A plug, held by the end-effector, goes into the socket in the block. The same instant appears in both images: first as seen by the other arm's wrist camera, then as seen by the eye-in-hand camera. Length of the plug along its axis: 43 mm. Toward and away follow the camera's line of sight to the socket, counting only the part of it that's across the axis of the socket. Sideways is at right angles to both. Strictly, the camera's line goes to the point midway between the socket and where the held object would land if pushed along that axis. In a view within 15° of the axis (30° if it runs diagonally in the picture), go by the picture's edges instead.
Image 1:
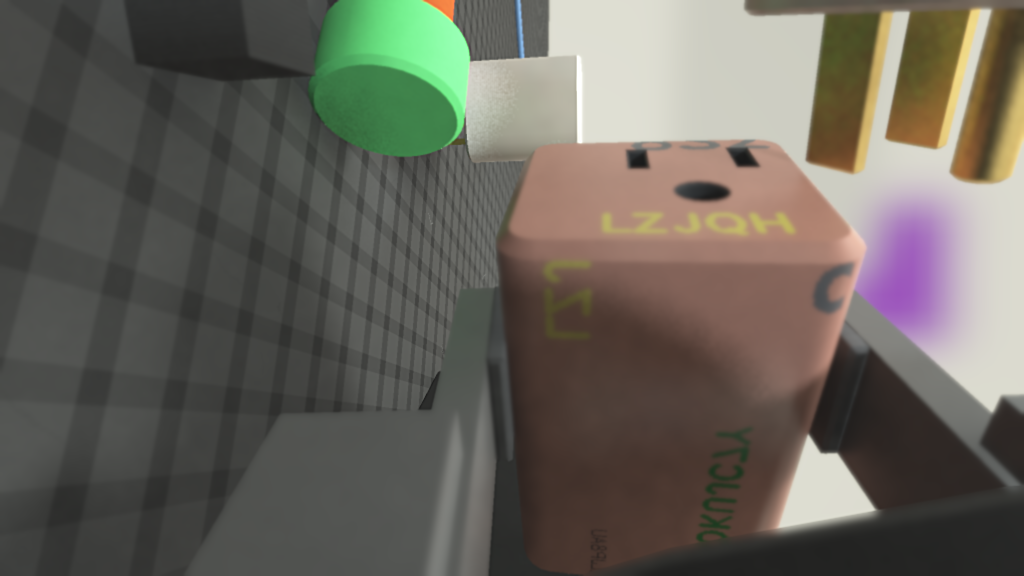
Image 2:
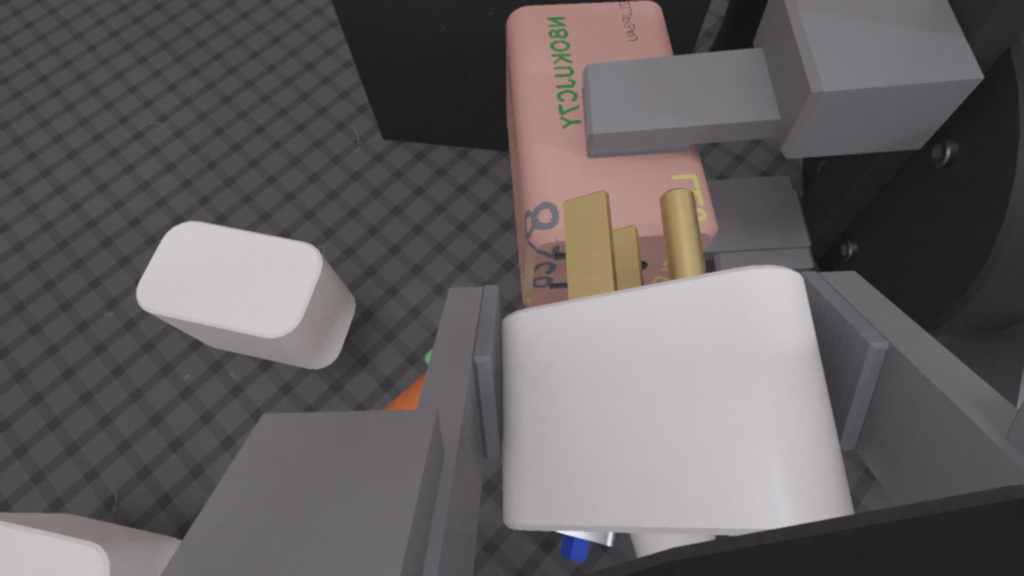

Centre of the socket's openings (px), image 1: (694, 172)
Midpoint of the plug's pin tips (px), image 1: (918, 165)
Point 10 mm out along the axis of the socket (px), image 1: (704, 83)
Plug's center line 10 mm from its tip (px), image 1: (941, 66)
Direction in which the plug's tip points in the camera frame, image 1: [0.13, 0.87, 0.47]
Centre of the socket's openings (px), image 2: (599, 269)
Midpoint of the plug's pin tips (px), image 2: (635, 205)
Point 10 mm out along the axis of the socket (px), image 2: (607, 320)
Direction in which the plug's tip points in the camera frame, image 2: [-0.02, -0.94, 0.34]
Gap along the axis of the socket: 0.9 mm
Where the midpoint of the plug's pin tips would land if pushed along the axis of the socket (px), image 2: (634, 200)
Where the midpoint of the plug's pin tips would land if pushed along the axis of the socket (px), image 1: (915, 173)
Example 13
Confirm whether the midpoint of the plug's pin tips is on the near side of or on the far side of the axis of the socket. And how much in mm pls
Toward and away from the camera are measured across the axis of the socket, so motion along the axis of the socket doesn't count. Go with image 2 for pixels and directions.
Near side, 21.9 mm
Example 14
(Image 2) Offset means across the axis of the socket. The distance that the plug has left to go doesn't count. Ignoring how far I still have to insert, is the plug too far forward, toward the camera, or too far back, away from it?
It's too far forward.
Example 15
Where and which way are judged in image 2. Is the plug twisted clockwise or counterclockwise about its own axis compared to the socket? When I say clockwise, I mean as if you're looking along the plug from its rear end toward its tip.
Counterclockwise
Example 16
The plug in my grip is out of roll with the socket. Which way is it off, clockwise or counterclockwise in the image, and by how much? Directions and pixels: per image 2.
Counterclockwise, by 31°.
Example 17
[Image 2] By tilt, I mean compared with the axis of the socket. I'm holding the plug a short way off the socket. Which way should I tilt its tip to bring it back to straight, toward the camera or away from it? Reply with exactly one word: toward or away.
away
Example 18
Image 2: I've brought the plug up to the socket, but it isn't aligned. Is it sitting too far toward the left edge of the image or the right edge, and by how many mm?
The right edge, 7.3 mm
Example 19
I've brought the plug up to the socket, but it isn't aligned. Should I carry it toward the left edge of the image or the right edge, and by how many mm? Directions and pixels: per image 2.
The left edge, 7.3 mm
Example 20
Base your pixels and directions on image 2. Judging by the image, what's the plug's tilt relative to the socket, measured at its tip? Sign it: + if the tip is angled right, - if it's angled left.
4°
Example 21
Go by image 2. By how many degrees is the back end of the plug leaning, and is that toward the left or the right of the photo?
4°, toward the left.
